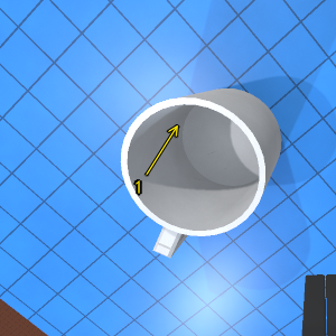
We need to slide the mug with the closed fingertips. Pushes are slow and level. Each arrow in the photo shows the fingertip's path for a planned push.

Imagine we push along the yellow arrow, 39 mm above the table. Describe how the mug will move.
It slides, and turns clockwise by about 35° (seen from above).
